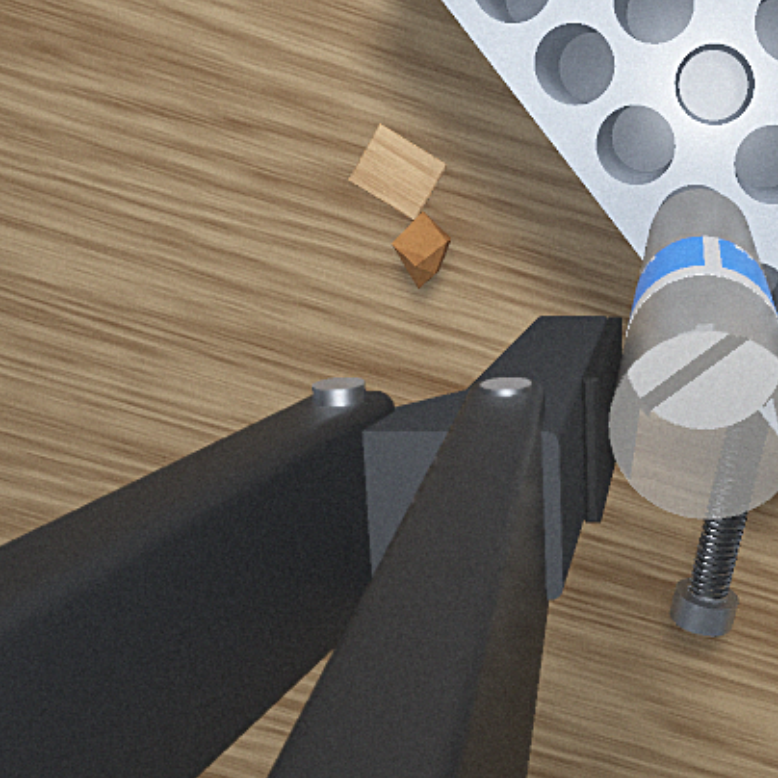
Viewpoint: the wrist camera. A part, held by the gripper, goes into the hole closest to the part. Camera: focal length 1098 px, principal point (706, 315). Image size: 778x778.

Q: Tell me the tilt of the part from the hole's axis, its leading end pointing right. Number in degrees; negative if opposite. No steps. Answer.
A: -1
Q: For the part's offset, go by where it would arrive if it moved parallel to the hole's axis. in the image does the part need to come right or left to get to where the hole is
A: left
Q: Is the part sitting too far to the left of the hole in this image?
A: No
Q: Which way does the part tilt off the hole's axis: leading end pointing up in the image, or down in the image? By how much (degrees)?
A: Up, 2°
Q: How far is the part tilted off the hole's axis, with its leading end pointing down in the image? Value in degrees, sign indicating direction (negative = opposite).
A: -2
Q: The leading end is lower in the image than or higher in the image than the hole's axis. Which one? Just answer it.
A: Higher
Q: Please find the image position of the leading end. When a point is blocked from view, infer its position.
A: (699, 239)
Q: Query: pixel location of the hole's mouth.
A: (695, 223)
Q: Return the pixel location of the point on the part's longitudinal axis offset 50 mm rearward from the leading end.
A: (701, 288)
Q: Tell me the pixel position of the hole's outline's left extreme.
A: (656, 223)
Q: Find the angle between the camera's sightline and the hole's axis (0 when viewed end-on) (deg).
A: 7°
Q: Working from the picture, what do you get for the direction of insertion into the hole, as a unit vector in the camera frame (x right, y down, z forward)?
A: [0.00, -0.20, 0.98]
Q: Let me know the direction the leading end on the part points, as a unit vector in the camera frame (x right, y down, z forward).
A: [-0.01, -0.24, 0.97]
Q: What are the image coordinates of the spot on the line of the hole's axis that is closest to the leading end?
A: (691, 268)
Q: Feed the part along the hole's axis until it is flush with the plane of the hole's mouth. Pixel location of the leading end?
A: (701, 201)
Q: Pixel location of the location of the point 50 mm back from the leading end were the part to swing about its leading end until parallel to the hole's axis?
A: (697, 276)
